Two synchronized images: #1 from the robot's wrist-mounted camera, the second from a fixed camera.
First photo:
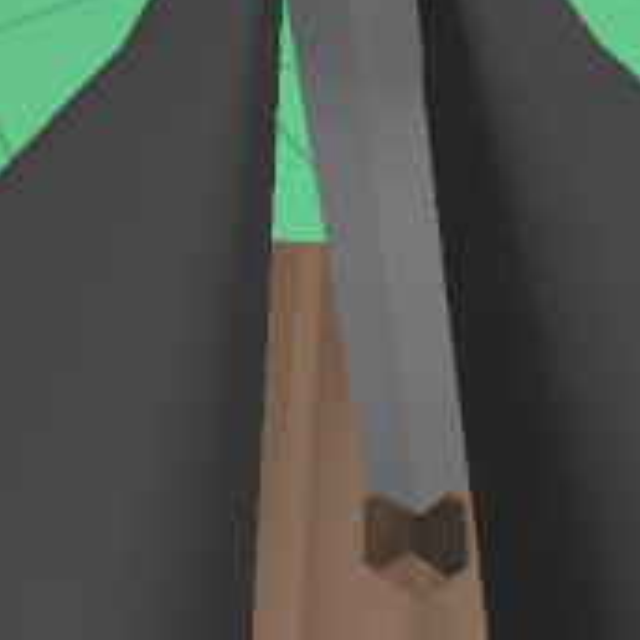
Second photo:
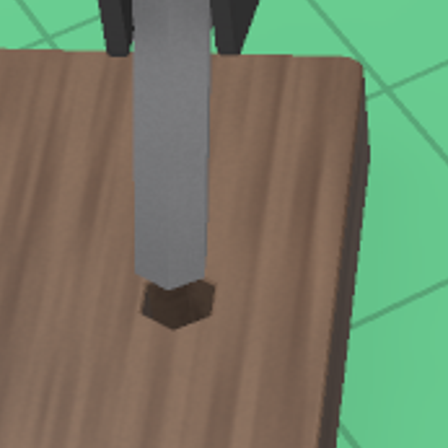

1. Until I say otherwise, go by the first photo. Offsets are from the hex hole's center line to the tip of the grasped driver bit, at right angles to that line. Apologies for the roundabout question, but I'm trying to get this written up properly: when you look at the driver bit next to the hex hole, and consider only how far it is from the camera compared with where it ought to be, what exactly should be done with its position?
Move it closer to the camera
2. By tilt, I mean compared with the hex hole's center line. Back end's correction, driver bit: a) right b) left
a
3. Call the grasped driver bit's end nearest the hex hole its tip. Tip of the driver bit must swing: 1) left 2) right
1
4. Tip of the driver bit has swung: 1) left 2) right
2
